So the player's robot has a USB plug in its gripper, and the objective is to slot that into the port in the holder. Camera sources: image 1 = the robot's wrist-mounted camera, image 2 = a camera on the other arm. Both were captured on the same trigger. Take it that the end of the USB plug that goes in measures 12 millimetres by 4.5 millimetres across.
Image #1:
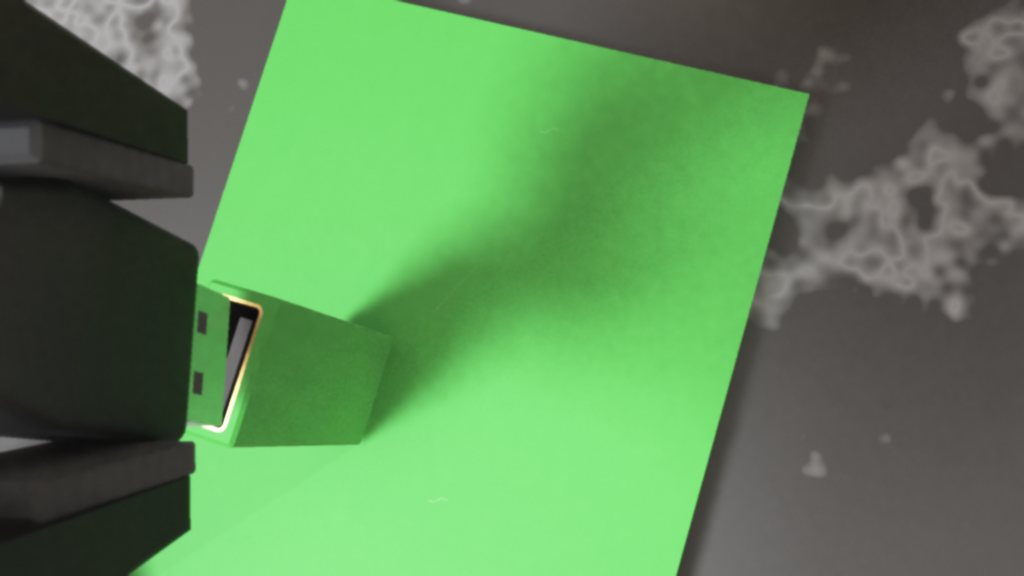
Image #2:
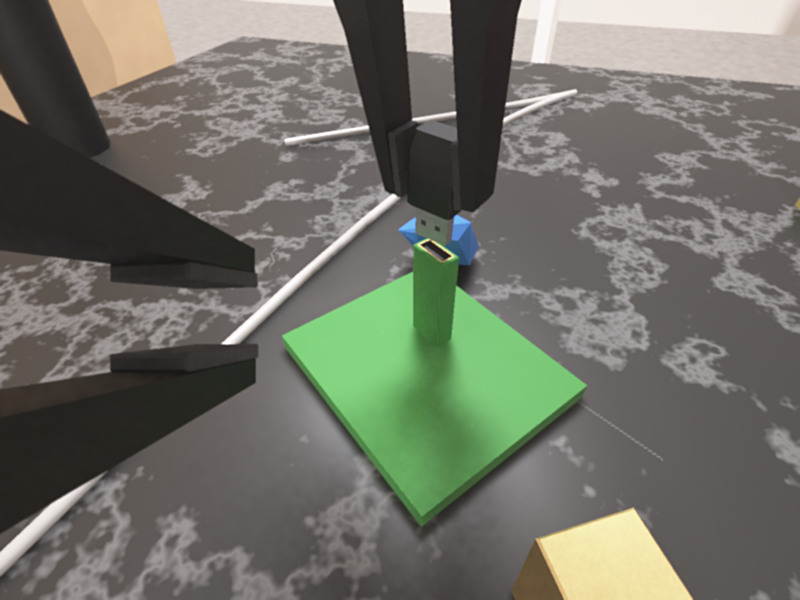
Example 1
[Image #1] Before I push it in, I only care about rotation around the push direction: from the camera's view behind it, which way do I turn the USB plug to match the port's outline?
Clockwise

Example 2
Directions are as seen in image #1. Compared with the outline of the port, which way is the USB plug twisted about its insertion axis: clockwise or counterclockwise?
It's twisted counterclockwise.

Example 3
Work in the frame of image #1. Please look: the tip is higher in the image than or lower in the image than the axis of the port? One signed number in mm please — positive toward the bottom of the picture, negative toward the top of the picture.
0.1

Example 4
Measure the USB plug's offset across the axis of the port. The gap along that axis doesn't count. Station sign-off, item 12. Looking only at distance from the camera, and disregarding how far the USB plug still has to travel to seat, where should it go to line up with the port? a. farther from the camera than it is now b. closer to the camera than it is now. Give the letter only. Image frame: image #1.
a

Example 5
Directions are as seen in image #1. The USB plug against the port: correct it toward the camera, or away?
away

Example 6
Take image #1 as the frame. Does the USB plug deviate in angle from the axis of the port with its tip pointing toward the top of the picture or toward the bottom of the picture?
Down

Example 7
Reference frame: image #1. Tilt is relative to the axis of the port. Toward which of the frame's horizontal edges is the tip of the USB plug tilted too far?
Toward the bottom edge

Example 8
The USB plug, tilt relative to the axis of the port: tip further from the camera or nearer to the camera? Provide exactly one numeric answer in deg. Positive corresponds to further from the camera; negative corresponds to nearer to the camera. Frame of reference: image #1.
1
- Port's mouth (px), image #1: (219, 362)
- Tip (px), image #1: (204, 361)
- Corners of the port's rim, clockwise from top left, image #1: (217, 295), (261, 308), (222, 429), (178, 415)
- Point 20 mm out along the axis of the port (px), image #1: (108, 344)
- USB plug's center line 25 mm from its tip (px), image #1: (45, 315)
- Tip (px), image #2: (433, 236)
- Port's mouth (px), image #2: (435, 250)
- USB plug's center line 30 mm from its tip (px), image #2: (440, 151)
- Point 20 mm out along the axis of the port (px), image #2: (438, 198)
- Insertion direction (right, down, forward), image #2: [0.01, 0.74, 0.67]
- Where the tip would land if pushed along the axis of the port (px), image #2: (432, 252)
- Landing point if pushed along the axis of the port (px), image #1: (234, 365)

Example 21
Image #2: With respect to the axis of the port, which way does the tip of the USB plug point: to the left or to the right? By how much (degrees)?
Left, 2 degrees

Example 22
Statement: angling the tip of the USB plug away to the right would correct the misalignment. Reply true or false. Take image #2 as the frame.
true

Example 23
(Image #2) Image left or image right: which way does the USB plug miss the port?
Image left

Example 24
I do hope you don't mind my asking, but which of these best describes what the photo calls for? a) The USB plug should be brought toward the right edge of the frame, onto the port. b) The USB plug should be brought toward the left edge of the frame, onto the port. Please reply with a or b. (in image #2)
a
